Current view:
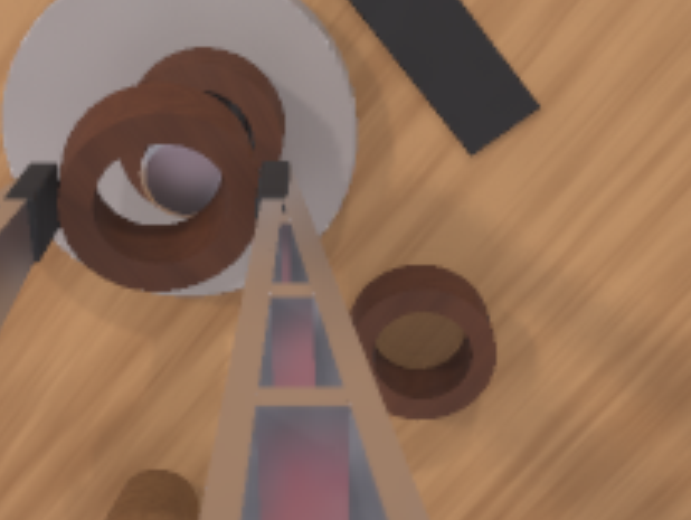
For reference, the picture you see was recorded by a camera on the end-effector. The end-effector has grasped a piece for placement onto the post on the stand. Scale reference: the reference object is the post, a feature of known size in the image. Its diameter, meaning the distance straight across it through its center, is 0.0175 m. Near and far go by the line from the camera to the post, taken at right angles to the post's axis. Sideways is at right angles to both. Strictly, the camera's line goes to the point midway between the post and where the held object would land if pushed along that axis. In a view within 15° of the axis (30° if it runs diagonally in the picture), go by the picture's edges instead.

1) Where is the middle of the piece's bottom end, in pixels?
(158, 169)
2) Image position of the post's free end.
(184, 178)
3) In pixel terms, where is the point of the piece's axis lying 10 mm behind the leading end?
(161, 195)
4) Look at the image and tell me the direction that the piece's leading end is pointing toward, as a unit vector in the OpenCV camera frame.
[-0.18, -0.42, 0.89]
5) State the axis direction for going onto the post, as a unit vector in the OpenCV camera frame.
[0.03, -0.32, 0.95]
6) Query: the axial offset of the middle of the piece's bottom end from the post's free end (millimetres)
7.3
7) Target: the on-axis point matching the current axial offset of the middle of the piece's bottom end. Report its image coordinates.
(178, 192)
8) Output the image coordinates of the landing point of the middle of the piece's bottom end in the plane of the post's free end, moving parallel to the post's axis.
(165, 156)
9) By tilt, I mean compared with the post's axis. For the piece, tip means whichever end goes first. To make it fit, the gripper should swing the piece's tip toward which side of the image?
Right
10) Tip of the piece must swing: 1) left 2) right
2
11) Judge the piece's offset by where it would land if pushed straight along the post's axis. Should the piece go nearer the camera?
No
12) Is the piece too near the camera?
Yes
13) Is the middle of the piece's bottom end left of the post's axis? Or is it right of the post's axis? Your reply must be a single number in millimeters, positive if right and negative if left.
-4.9
